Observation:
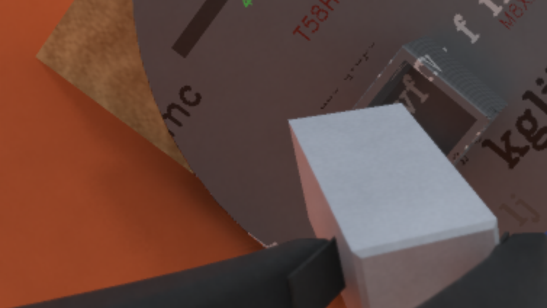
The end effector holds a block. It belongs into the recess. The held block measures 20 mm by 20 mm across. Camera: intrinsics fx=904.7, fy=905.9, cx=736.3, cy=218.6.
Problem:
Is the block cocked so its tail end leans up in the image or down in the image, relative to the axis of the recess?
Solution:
down
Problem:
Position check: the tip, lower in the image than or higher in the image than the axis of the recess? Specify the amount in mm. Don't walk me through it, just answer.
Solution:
4 mm higher
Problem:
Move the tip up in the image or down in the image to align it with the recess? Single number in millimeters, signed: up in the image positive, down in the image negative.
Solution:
-4
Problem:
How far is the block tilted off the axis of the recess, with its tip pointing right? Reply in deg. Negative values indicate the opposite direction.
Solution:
-30.1
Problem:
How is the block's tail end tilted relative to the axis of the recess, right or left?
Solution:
right
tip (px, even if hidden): x=354, y=159
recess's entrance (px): x=414, y=122
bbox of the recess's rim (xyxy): [351, 59, 477, 182]
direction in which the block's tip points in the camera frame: [-0.52, -0.39, 0.76]
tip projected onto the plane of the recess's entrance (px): x=430, y=106
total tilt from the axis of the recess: 31.2 degrees
